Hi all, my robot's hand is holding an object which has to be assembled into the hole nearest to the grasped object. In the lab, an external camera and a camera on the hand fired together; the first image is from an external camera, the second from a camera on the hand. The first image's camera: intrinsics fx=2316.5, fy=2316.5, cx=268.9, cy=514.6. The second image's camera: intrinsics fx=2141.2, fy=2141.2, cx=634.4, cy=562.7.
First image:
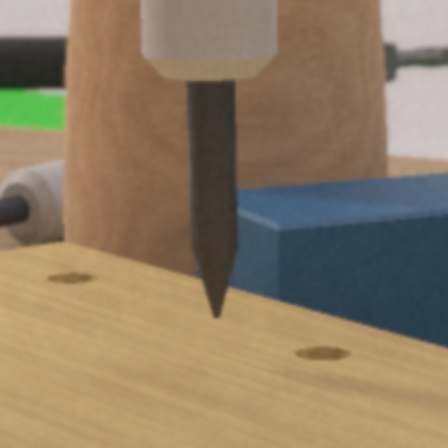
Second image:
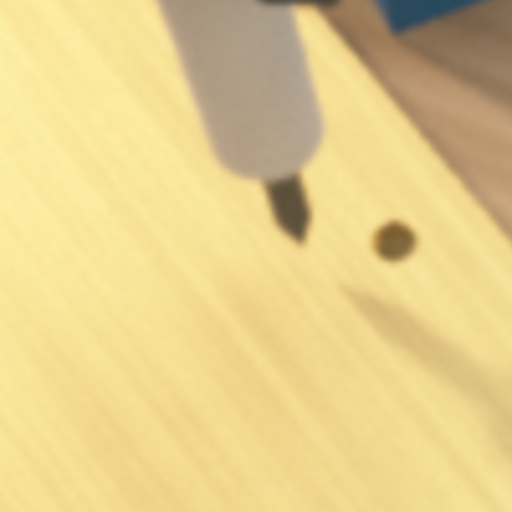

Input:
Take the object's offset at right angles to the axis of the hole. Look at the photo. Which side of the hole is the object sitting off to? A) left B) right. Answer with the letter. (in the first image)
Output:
A
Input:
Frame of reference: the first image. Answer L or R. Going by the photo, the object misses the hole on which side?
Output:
L
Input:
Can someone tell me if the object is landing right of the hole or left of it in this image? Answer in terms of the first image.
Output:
It's landing left of it.
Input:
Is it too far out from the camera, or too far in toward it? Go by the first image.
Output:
Too far in toward the camera, 2.9 mm.
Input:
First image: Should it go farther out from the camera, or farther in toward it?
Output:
Farther out from the camera, 2.9 mm.
